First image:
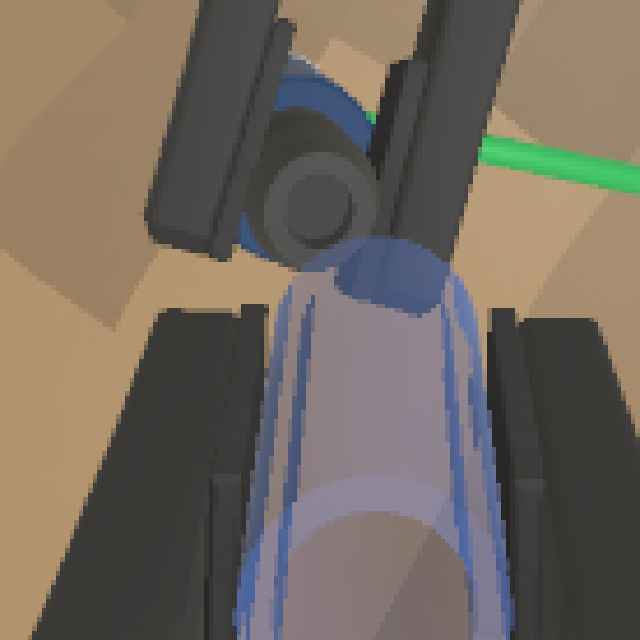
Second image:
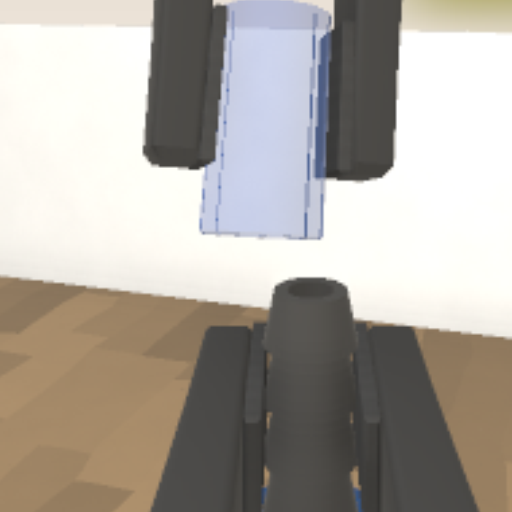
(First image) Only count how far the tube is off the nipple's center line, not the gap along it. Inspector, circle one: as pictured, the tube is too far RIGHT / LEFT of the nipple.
Right
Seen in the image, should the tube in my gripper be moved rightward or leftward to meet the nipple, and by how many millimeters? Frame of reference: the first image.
Leftward, 4.8 mm
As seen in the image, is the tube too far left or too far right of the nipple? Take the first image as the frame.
Too far right
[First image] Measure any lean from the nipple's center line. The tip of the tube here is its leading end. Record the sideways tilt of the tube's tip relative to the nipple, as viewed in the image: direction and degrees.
Right, 7°
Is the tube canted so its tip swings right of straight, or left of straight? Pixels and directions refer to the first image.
Right
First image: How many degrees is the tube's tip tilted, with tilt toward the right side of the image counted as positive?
7°
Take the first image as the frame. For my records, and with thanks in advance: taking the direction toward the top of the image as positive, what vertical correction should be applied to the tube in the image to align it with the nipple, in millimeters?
+9.8 mm
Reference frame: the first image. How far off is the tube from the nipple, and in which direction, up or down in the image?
9.8 mm down
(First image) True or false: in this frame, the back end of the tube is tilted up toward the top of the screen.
False
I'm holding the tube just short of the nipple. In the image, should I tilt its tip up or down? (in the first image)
Down
